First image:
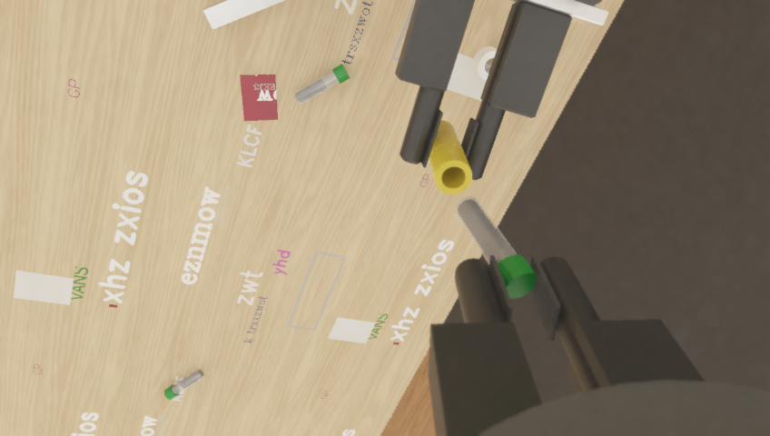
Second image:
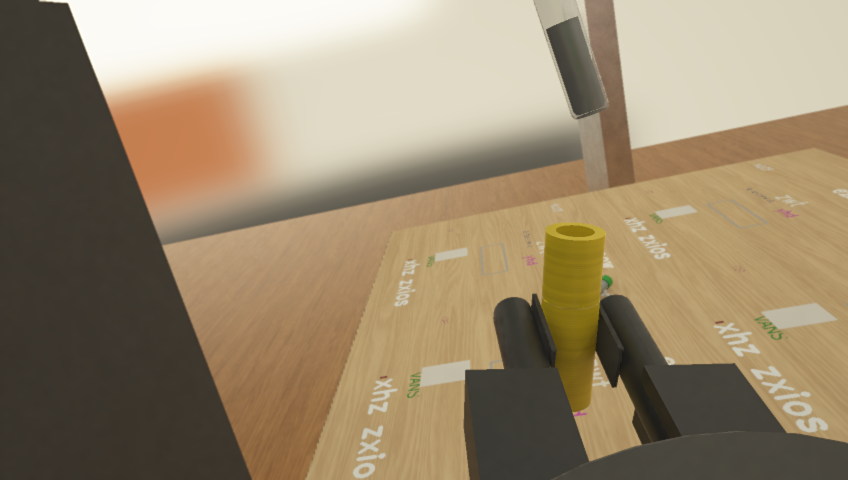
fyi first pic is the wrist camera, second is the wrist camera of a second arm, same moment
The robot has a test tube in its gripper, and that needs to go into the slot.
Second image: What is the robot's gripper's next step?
Tilt the test tube's back end 21 degrees to the right, pivoting on its leading end. Shift the test tube 1.8 mm to the left and 2.6 mm further from the camera. Then slide it straight in.
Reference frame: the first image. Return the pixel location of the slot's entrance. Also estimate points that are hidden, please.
[453, 177]
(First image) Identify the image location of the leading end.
[465, 205]
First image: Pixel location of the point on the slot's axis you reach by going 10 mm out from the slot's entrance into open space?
[457, 188]
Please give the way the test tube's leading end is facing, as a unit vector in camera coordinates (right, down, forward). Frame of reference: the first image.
[-0.32, -0.62, 0.71]
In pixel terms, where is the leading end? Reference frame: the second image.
[591, 113]
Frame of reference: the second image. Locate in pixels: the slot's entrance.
[575, 230]
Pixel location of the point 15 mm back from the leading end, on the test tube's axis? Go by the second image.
[571, 51]
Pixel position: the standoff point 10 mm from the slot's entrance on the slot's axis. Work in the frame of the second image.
[577, 193]
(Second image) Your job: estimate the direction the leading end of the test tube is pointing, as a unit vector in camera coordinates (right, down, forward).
[0.36, 0.91, 0.19]
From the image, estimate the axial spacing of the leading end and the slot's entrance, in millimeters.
30.1
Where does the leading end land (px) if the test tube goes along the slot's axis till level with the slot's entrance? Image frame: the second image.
[582, 234]
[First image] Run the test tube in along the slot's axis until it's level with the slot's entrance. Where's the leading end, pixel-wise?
[453, 170]
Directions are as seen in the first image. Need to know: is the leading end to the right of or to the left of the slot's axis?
Right
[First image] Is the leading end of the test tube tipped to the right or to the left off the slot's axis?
Left
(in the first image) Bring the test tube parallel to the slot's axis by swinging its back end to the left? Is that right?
Yes
